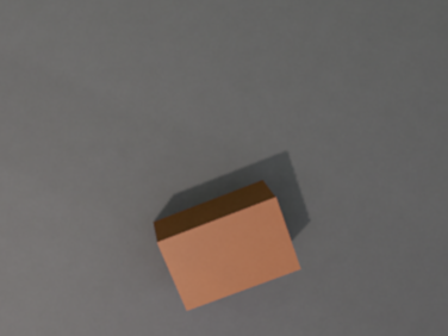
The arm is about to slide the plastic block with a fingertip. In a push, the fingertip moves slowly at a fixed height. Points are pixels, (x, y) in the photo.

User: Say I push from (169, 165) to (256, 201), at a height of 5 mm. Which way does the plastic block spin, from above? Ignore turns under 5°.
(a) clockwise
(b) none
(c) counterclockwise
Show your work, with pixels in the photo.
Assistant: In the photo, it goes mostly right.
The center of mass is at (224, 244). Projected to the push's height, it's at (221, 238).
The push's line passes above the center of mass.
Pushing right, above the center of mass, turns it clockwise.
Answer: a
